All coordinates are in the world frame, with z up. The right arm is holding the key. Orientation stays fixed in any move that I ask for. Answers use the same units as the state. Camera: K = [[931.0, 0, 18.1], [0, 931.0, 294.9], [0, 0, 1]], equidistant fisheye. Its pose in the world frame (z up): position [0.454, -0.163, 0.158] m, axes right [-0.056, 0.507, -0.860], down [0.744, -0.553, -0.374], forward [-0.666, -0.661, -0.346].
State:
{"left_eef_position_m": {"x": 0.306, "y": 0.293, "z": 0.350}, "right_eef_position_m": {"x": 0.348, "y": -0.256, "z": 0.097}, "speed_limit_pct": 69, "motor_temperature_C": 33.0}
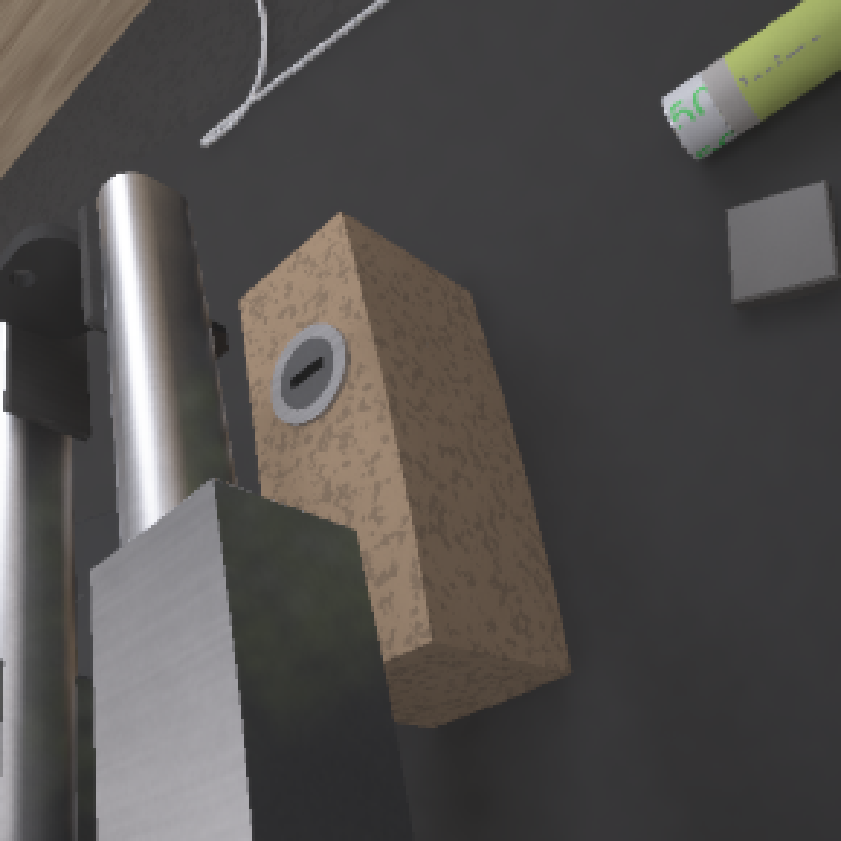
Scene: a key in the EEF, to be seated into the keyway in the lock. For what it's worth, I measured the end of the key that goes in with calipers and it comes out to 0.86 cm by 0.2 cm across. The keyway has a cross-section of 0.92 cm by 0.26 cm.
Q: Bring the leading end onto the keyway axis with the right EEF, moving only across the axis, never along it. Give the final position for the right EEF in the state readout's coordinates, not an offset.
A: {"x": 0.344, "y": -0.256, "z": 0.097}
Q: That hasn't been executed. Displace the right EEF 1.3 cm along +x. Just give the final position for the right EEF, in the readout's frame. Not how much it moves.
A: {"x": 0.361, "y": -0.256, "z": 0.097}
